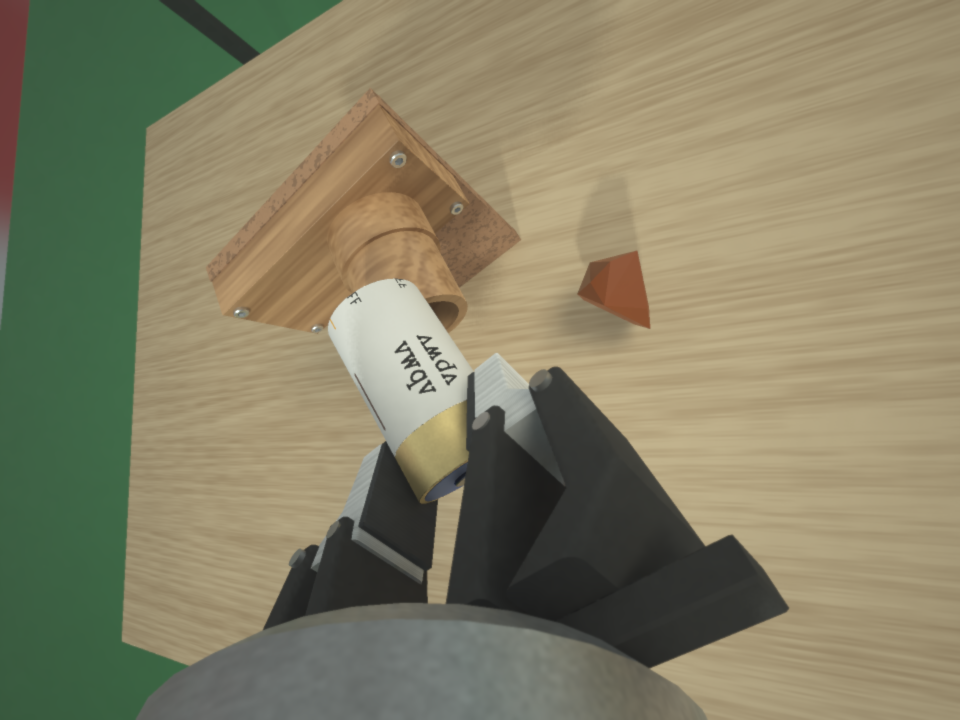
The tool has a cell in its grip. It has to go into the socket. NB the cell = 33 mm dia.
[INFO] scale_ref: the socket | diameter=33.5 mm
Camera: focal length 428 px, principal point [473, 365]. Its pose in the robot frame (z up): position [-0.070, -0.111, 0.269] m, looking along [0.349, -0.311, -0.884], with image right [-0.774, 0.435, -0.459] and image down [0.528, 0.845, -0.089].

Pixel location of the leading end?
[375, 314]
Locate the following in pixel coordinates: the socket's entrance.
[422, 325]
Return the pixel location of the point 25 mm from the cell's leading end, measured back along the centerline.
[411, 372]
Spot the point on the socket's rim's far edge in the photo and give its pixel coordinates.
[428, 341]
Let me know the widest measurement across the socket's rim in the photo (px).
80 px
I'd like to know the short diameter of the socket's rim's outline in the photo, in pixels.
35 px
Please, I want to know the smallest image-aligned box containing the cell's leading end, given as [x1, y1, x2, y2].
[327, 277, 419, 346]
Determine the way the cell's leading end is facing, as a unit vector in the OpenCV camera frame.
[-0.52, -0.77, 0.36]
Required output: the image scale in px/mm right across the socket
2.4
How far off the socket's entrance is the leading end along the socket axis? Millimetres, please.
6 mm
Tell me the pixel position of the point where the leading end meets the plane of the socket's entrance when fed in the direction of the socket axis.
[369, 300]
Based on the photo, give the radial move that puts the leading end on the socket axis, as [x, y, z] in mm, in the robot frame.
[4.0, 0.0, -37.1]
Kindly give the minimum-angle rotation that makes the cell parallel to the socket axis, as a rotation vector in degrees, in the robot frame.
[0, 0, -7]
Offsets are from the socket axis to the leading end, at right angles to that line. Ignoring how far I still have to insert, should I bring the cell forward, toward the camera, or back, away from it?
I should bring it back.
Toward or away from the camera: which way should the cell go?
Away from the camera
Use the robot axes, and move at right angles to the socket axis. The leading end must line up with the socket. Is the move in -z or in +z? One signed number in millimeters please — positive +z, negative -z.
-37
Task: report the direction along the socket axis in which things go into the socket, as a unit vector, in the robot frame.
[0.00, -1.00, 0.00]
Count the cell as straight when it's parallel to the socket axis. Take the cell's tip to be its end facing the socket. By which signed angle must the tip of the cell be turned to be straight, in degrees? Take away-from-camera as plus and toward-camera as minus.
-4°
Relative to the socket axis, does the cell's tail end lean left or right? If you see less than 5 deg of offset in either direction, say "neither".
right
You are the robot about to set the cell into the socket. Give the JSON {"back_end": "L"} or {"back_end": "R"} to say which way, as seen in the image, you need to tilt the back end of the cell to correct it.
{"back_end": "L"}
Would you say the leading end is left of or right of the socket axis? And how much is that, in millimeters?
left, 14 mm
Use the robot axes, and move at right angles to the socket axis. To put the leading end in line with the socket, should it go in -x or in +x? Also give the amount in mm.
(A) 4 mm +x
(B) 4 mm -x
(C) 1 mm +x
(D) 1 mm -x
A
